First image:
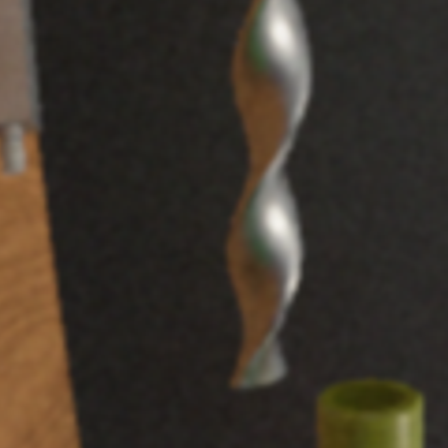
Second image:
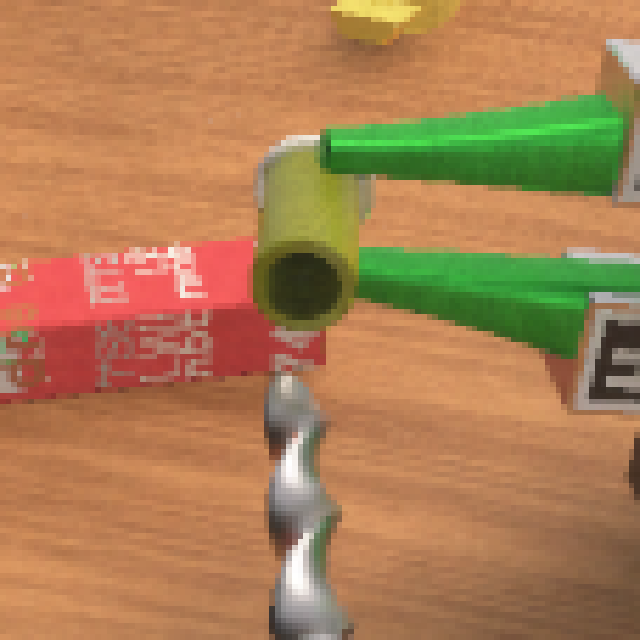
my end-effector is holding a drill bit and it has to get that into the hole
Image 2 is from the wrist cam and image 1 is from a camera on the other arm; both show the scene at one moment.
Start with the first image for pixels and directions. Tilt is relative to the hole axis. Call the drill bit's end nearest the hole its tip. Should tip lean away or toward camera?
toward

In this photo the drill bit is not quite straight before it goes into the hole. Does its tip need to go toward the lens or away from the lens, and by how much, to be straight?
Toward the lens, 4°

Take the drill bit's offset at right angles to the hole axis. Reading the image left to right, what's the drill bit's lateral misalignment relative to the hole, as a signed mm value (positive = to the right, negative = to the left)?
-13 mm

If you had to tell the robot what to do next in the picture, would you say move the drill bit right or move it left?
I'd say move it right.

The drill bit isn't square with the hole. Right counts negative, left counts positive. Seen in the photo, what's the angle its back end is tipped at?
-5°

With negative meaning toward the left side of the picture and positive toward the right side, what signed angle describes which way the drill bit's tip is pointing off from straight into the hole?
-5°

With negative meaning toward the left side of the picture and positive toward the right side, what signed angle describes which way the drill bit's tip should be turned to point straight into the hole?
+5°
